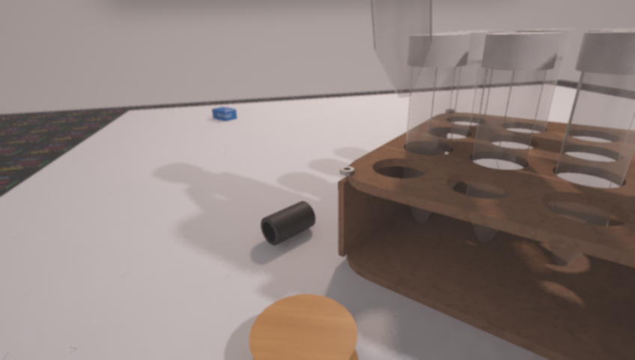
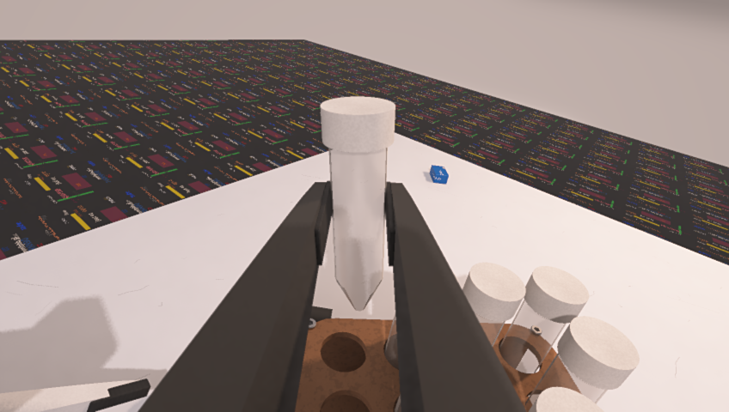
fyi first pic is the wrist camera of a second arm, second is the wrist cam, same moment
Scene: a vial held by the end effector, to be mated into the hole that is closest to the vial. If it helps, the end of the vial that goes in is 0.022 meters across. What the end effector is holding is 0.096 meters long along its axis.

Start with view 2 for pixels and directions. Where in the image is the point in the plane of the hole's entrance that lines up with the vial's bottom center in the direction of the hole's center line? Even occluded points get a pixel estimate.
[351, 348]
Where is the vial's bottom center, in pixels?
[359, 306]
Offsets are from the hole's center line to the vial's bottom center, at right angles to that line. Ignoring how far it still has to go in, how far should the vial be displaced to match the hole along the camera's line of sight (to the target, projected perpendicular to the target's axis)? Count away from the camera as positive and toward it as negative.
-2.6 mm
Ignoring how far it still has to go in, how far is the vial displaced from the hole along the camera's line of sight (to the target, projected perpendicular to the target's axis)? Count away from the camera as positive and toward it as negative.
+2.6 mm
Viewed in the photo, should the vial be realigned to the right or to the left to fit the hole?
Left
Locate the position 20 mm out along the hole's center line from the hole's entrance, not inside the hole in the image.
[348, 324]
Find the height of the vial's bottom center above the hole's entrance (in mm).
30.7
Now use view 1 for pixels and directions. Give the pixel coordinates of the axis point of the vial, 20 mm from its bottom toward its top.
[402, 45]
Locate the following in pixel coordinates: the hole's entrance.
[399, 167]
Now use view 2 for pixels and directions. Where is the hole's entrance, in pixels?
[343, 351]
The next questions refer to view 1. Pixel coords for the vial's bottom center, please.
[404, 95]
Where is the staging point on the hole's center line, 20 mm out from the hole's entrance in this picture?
[402, 123]
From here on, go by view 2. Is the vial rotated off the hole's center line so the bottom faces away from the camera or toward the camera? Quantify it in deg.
1.2° toward
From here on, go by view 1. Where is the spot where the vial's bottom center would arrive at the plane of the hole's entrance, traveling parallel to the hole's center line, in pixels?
[399, 164]
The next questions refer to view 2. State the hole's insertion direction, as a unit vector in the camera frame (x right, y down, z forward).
[-0.16, 0.85, 0.51]
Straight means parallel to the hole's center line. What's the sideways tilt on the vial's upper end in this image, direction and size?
Left, 8.8°
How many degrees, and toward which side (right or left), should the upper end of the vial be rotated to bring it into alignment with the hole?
8.8° to the right
